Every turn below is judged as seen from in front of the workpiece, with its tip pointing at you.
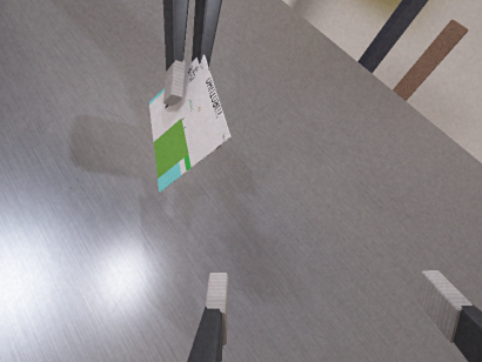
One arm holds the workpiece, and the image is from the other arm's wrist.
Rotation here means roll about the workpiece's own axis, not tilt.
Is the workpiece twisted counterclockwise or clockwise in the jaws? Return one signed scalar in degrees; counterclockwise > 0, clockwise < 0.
-24
